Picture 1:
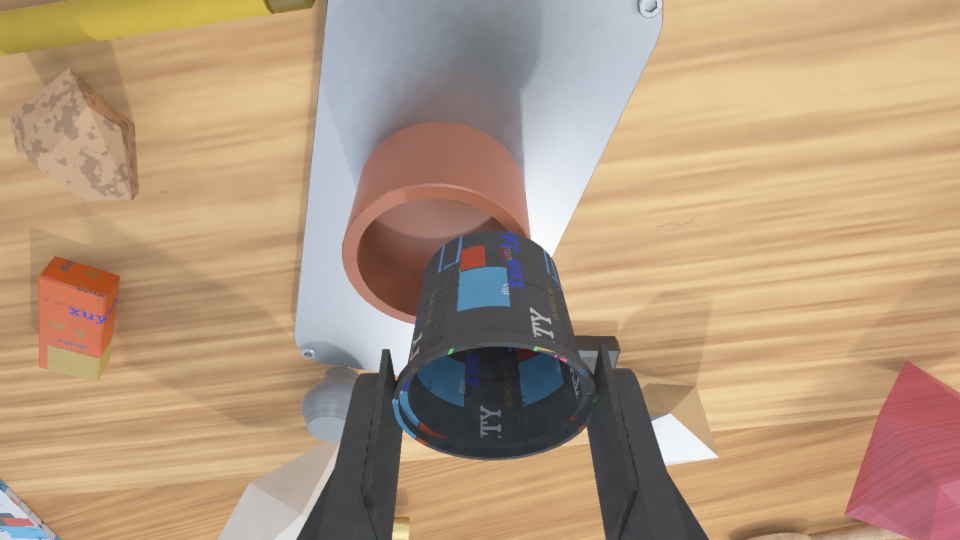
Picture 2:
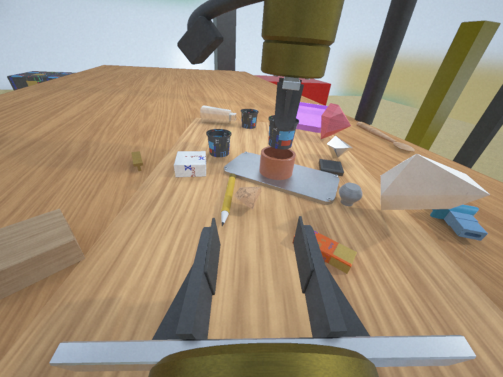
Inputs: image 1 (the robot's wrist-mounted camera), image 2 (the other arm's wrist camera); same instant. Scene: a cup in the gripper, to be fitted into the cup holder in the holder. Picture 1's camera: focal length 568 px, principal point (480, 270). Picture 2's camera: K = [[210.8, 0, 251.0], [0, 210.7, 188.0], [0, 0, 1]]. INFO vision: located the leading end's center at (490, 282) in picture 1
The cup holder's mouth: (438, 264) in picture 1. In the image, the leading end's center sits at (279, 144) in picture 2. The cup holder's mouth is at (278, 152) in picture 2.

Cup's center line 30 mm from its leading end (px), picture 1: (494, 397)
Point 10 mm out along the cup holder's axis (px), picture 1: (435, 295)
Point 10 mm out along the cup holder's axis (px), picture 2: (279, 145)
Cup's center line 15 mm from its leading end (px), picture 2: (281, 133)
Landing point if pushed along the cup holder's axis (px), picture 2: (279, 149)
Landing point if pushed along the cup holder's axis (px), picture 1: (490, 265)
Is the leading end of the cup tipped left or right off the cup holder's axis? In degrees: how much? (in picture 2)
Left, 1 degree
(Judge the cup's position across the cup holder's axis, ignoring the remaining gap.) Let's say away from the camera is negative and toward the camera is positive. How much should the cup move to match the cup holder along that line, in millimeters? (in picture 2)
+12 mm
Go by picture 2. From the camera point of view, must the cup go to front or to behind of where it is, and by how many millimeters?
To front, 12 mm
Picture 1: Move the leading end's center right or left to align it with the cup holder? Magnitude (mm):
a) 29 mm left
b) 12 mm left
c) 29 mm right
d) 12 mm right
b
